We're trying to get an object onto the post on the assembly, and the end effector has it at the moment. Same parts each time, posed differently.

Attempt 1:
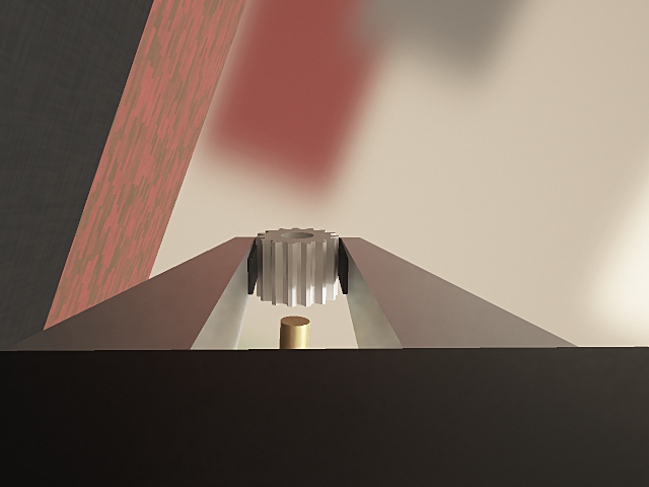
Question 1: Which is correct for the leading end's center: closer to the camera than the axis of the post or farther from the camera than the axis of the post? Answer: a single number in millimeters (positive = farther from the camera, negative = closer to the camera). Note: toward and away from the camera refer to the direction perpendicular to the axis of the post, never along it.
4
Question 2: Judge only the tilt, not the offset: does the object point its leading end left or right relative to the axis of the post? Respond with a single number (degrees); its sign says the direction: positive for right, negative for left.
3
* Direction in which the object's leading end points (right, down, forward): [-0.01, 0.98, 0.21]

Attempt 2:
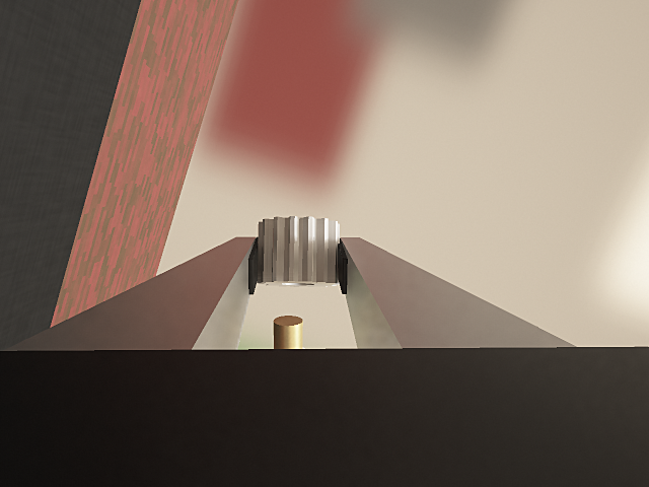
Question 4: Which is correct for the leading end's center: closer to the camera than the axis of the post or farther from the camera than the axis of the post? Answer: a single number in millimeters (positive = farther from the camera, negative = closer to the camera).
0
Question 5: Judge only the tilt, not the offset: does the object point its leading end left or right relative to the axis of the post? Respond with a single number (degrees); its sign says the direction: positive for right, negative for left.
-1
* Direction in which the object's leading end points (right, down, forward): [-0.01, 0.99, -0.15]

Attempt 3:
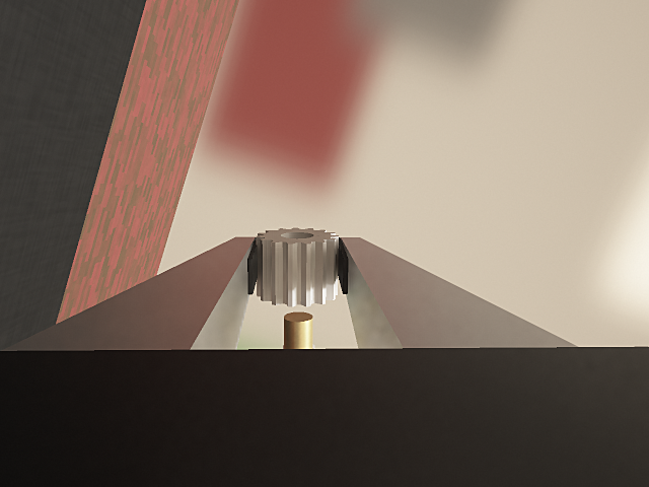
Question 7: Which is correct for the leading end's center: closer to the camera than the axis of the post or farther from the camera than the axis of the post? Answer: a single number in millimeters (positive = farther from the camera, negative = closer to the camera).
2
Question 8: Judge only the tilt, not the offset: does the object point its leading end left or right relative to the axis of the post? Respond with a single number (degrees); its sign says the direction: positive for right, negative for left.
0
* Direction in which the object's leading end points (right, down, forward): [-0.01, 0.98, 0.21]

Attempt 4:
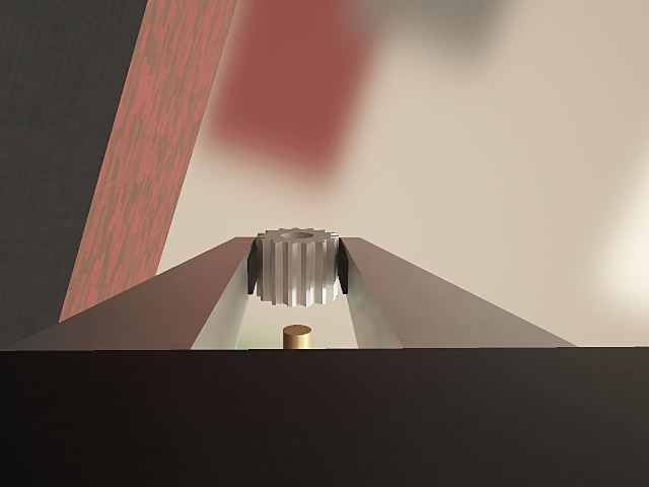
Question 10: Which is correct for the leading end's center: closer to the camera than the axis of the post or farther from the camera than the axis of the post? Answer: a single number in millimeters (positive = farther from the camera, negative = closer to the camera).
0
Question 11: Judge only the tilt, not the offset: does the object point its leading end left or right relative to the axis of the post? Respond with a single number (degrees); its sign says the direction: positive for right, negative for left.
0
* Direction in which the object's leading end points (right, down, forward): [-0.01, 0.98, 0.21]
